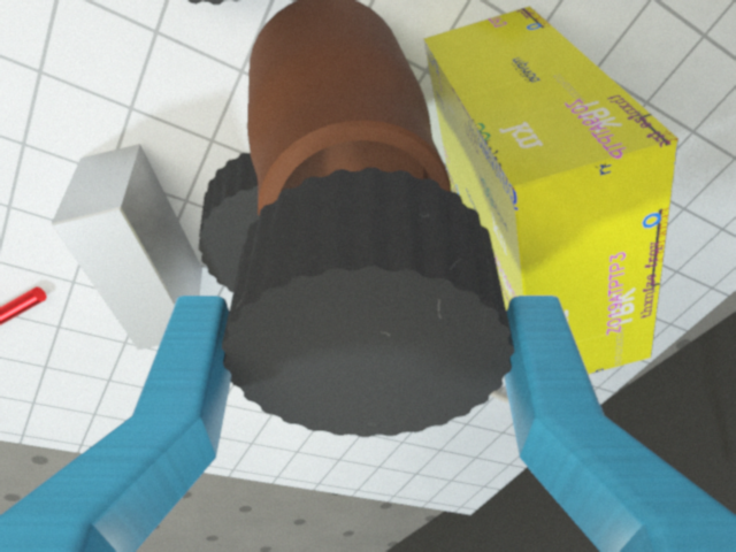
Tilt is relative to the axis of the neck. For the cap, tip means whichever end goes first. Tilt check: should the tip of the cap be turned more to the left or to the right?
left

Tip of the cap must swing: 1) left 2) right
1

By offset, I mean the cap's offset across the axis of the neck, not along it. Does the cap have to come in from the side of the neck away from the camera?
Yes

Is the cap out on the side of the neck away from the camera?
Yes

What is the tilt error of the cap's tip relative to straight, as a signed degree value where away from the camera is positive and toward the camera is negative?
-4°

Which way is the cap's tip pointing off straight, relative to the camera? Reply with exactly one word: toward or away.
toward

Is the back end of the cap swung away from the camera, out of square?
Yes
